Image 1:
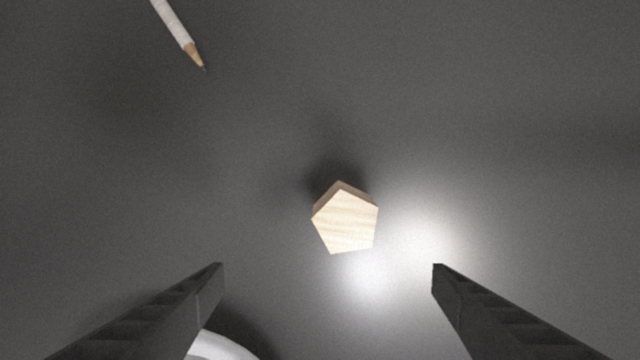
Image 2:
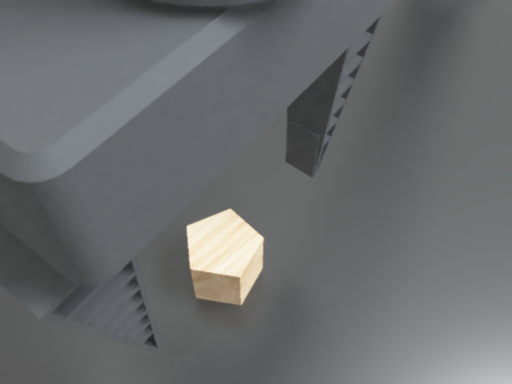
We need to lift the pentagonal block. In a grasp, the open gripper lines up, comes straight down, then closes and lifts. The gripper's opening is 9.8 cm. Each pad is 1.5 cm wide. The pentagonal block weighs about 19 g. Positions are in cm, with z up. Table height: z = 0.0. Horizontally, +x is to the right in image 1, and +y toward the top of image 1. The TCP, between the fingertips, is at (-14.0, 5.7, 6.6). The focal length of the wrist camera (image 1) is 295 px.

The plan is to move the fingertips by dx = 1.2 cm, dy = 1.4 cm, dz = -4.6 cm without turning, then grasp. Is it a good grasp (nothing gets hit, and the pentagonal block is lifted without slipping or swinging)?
Yes

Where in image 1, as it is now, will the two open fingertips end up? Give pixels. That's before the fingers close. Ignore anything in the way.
(267, 221) and (425, 221)

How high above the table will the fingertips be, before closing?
2.0 cm
